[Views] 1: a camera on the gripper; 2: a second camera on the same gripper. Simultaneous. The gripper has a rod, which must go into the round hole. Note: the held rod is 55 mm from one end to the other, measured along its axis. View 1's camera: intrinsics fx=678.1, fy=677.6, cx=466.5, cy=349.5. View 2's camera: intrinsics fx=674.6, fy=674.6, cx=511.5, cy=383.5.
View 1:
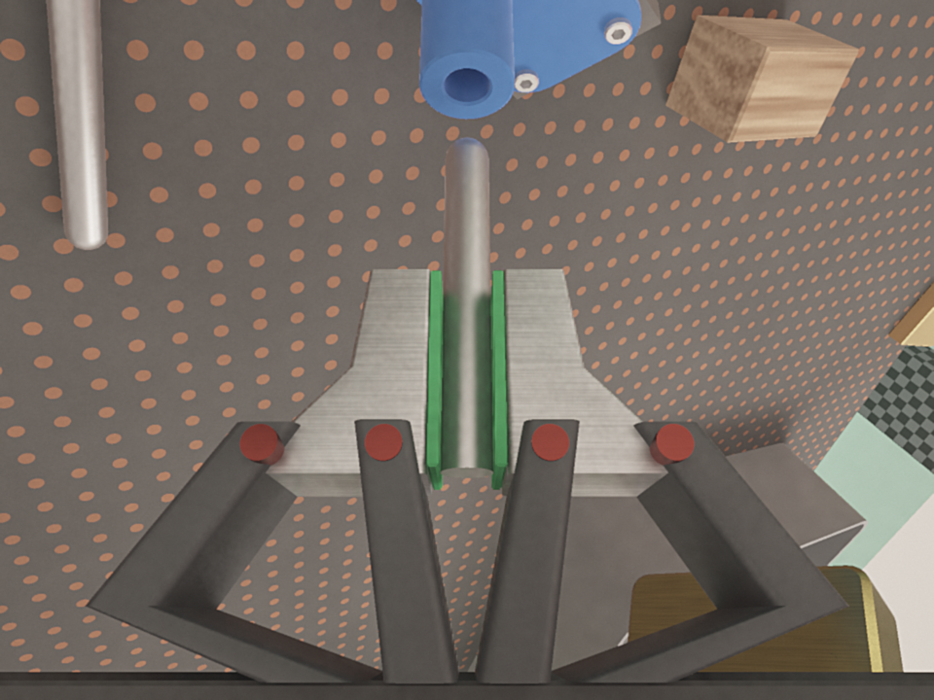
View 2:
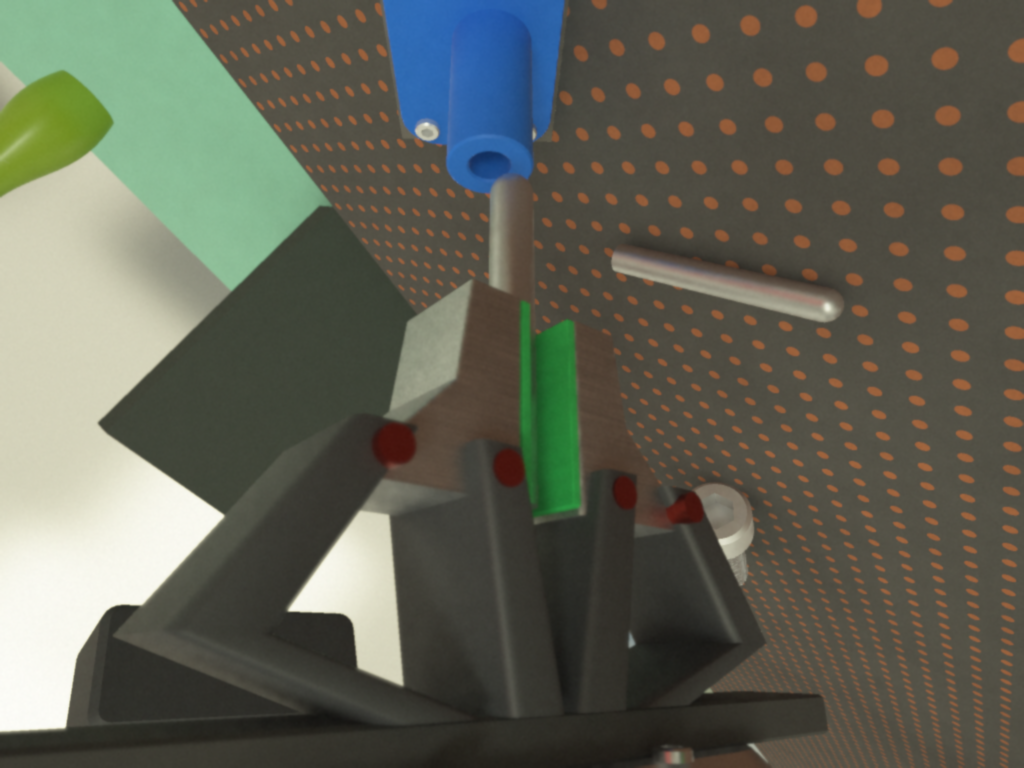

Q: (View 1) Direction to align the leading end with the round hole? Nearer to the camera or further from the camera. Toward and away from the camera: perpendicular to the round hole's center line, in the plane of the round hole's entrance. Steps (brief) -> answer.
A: View 1: leading end at (466, 143), round hole at (467, 87)
View 2: leading end at (511, 178), round hole at (489, 167)
Let g be the gap along the axis, d the offset away from view 1's camera, and s the offset to the right in view 1
s ≈ 0.0 mm
In view 1 it looks 8.6 mm out along the axis: 0.73 g + 0.68 d = 8.6
In view 2 it looks 1.6 mm out along the axis: 0.77 g - 0.51 d - 0.39 s = 1.6
Solving: g = 6.1 mm, d = 6.1 mm
Final answer: Nearer
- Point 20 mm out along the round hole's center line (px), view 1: (467, 191)
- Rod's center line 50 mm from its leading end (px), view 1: (466, 436)
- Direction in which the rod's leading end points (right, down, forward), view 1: [0.00, -0.93, 0.37]
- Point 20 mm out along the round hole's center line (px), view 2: (488, 264)
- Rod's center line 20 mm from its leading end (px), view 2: (511, 282)
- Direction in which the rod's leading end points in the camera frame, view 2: [0.00, -0.93, 0.37]
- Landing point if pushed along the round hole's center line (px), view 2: (511, 149)
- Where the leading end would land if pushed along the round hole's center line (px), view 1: (466, 113)

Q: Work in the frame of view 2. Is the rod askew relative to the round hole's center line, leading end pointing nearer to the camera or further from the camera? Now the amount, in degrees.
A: 0°

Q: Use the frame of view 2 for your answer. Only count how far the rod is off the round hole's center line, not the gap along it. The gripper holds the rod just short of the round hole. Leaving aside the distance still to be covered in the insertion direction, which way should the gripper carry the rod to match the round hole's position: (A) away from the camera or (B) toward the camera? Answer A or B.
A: A

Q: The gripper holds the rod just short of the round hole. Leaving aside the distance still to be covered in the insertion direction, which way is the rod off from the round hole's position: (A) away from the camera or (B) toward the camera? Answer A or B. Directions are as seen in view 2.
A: B

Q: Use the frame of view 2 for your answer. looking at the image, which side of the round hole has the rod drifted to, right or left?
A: right

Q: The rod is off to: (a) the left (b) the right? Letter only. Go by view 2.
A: b
